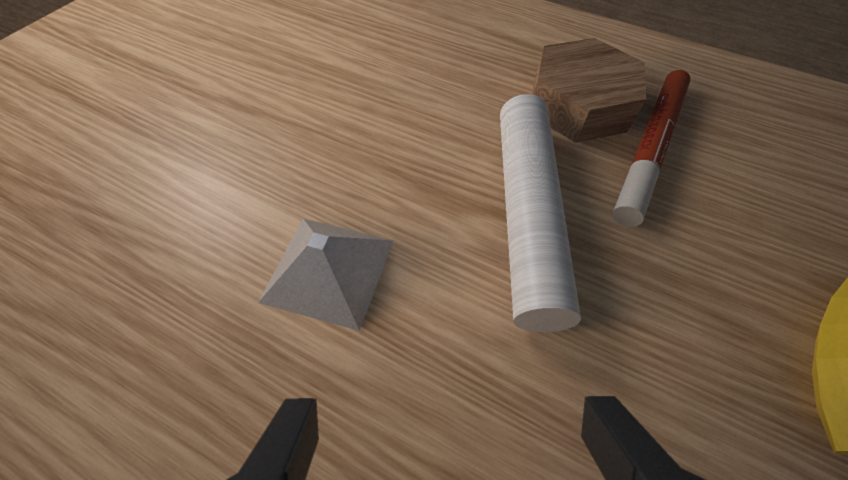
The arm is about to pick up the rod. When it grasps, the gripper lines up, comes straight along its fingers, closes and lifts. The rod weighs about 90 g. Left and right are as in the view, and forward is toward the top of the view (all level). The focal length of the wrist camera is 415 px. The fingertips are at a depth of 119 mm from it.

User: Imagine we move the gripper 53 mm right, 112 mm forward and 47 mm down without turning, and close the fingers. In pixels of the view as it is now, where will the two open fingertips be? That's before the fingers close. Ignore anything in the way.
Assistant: [466, 205] and [608, 205]

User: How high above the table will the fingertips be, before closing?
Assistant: 22 mm

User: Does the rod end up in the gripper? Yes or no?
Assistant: Yes
